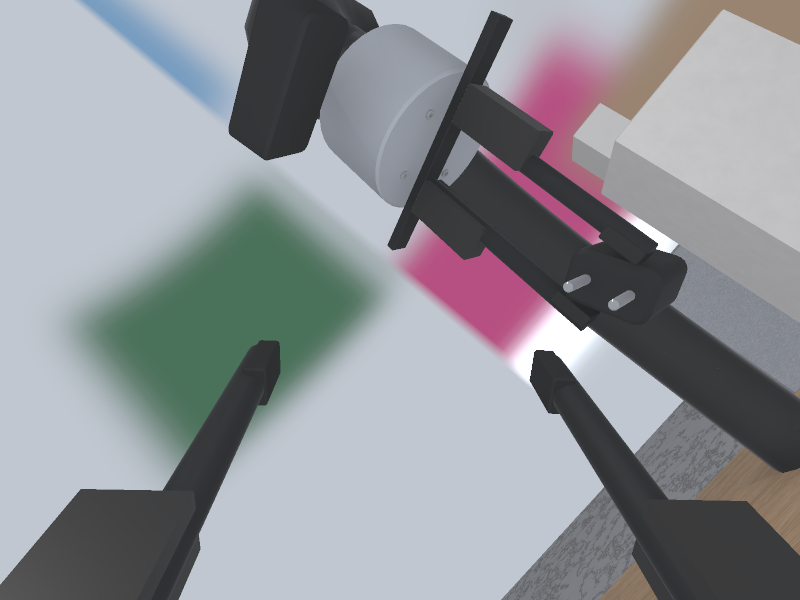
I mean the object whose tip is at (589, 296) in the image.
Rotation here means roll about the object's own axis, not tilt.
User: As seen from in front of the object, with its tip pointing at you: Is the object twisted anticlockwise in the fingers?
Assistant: Yes
